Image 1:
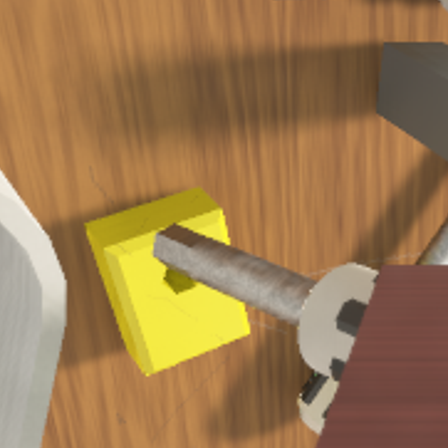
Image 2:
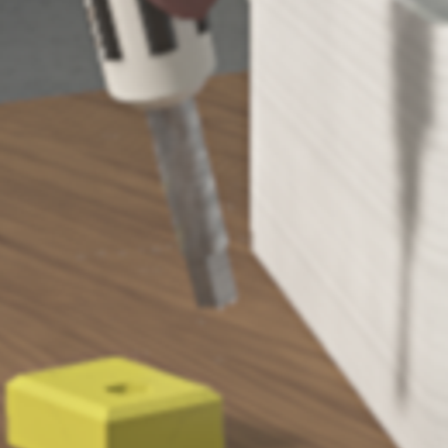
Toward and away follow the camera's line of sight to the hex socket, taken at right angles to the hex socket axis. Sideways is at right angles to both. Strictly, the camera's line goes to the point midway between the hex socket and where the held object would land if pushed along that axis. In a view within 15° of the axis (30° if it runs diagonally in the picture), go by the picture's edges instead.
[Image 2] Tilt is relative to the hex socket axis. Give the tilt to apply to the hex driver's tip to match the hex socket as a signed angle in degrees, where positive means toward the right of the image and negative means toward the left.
-12°
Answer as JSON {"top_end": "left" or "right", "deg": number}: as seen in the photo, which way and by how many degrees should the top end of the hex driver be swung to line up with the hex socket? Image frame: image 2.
{"top_end": "right", "deg": 12}
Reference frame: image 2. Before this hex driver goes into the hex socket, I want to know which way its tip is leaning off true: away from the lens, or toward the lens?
Away from the lens
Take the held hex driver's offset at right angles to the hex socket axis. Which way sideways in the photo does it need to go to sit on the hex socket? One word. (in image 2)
left
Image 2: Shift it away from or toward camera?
Away
